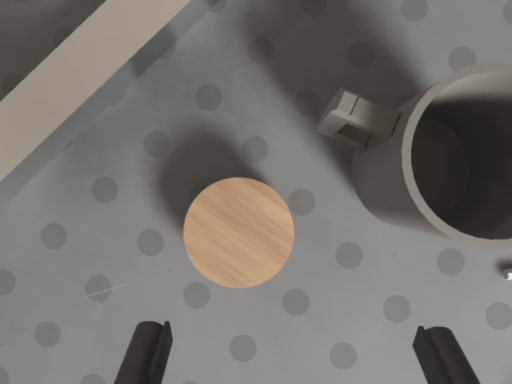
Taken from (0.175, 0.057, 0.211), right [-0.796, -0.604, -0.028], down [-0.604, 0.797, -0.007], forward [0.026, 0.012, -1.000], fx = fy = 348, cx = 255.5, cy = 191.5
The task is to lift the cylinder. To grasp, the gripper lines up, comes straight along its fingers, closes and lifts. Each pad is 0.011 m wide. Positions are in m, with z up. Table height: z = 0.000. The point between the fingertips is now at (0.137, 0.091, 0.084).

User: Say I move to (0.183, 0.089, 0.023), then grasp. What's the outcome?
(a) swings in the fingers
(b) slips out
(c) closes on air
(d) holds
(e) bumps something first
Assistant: d

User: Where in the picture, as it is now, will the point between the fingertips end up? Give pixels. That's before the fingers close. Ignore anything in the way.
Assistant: (217, 231)

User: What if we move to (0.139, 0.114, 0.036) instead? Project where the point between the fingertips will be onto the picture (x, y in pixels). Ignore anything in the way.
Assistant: (253, 328)

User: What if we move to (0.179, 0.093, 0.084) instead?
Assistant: (194, 266)

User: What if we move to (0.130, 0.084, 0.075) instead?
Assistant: (313, 320)

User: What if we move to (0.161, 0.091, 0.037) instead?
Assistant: (246, 265)

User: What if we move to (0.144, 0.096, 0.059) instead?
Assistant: (266, 308)

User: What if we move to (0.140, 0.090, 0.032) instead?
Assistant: (281, 286)

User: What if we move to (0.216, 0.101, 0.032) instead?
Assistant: (150, 213)

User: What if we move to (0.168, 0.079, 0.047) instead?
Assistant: (249, 240)
